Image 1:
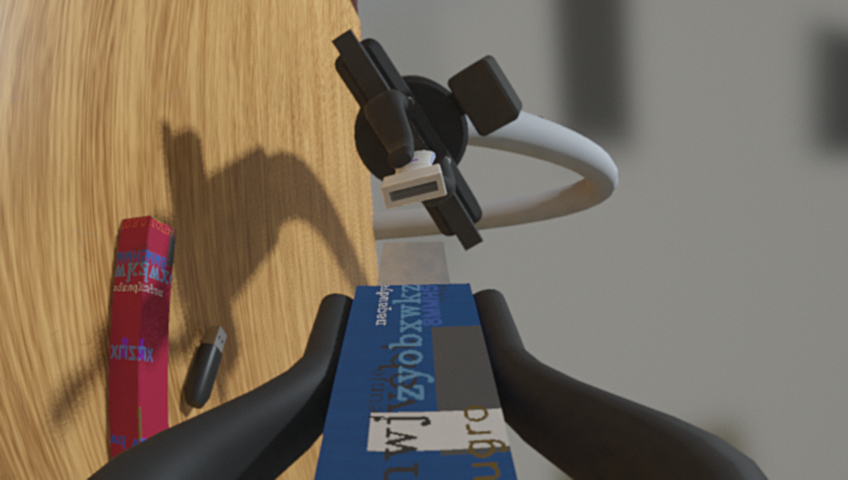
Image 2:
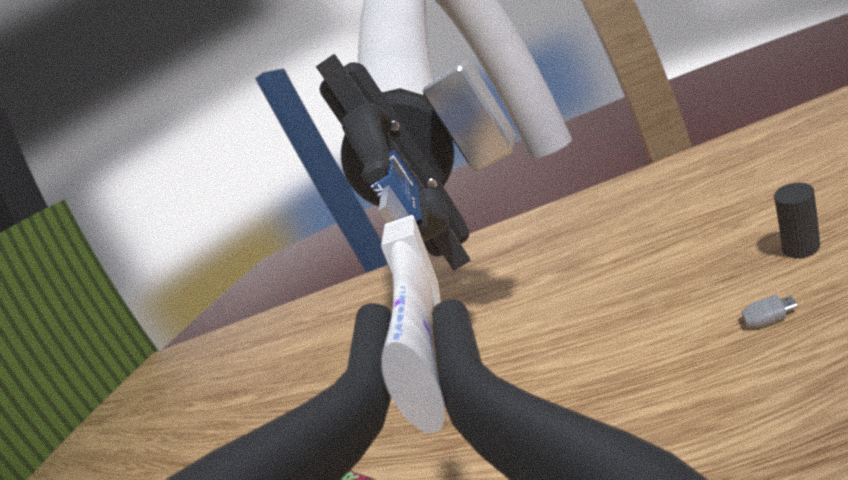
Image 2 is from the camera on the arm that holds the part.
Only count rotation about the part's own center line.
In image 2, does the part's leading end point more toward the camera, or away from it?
Away

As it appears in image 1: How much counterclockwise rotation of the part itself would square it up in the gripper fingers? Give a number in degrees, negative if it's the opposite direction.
17
